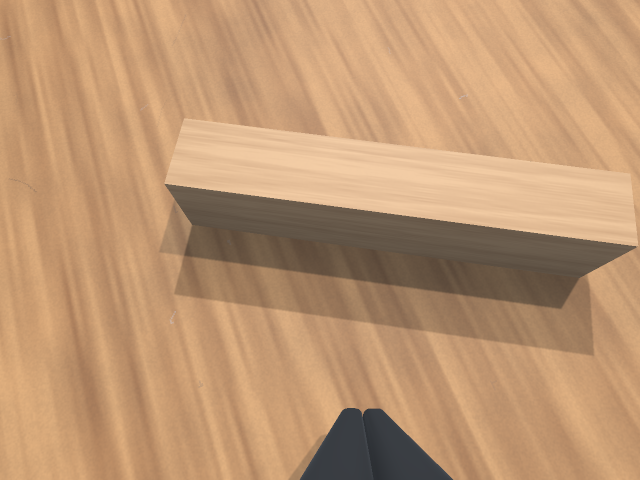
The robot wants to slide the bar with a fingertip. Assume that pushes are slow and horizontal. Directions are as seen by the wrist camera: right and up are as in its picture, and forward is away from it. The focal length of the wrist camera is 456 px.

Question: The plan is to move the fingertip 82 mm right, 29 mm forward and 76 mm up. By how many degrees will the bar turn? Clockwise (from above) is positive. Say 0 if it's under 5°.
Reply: -25

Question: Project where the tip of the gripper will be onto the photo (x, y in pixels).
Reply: [619, 147]
